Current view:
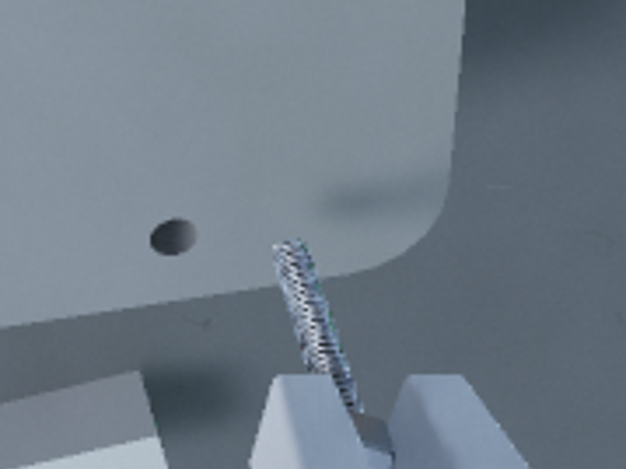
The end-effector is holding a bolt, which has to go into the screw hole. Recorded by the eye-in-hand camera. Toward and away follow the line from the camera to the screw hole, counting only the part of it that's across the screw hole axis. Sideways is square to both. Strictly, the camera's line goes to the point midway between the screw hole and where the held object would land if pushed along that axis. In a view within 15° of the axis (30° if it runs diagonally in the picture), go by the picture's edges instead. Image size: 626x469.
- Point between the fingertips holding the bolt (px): (354, 422)
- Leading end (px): (289, 251)
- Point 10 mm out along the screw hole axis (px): (201, 314)
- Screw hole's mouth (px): (173, 237)
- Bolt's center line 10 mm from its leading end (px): (317, 338)
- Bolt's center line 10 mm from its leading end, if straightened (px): (329, 333)
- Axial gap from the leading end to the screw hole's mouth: 5.1 mm
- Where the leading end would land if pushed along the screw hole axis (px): (271, 213)

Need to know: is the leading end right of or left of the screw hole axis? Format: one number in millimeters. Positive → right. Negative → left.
+8.5

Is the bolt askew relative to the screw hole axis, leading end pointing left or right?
Right

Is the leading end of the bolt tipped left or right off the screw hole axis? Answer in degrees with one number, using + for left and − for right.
-5
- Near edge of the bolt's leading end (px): (285, 238)
